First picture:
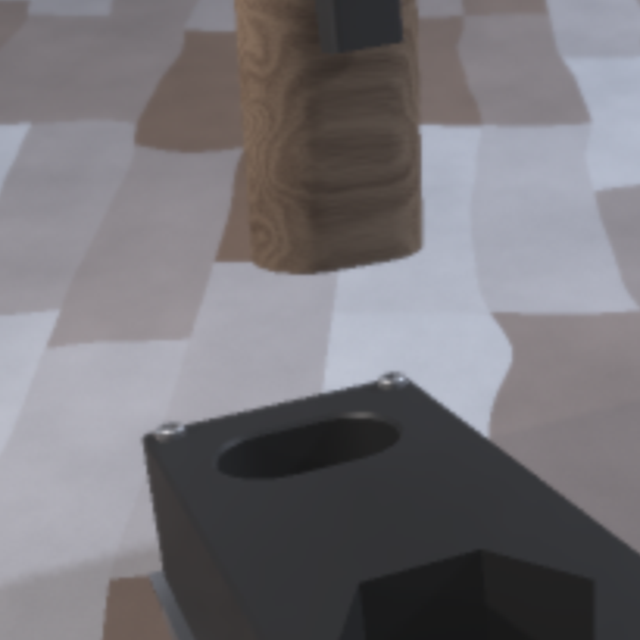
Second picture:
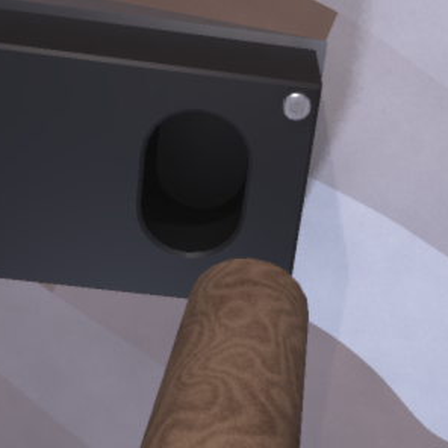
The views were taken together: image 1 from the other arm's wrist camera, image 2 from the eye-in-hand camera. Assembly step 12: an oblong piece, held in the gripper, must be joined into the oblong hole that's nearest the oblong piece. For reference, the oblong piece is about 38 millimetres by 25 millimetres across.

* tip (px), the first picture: [338, 251]
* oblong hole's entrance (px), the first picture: [308, 443]
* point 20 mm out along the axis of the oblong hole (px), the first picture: [296, 351]
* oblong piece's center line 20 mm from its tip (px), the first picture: [334, 159]
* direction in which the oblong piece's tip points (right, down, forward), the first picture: [0.04, 0.95, 0.30]
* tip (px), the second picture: [247, 336]
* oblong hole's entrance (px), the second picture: [193, 185]
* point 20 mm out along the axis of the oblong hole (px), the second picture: [183, 224]
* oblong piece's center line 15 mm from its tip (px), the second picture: [238, 387]
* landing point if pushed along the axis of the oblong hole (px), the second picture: [252, 252]
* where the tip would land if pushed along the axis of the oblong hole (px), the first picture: [356, 402]
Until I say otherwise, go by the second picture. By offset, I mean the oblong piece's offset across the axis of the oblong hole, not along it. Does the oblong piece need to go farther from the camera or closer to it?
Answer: Closer to the camera, by 16 mm.
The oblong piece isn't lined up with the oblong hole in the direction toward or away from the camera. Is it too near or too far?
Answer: Too far
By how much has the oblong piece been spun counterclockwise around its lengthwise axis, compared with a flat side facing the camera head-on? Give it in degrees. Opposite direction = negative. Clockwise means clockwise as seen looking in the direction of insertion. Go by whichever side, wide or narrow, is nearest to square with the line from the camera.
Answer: 7
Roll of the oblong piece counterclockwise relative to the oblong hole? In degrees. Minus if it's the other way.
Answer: 5
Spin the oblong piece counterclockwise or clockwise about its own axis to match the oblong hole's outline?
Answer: clockwise
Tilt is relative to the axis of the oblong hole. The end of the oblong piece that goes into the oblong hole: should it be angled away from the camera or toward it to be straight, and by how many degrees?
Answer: Away from the camera, 3°
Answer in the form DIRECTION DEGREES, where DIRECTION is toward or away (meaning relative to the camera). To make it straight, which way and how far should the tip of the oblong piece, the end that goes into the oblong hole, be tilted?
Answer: away 3
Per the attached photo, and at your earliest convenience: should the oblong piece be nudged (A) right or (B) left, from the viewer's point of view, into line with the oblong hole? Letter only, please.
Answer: B
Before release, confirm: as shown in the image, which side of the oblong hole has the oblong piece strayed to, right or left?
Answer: Right
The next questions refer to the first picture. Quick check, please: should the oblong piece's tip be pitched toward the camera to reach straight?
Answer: Yes
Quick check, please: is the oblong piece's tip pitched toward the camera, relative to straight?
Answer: No
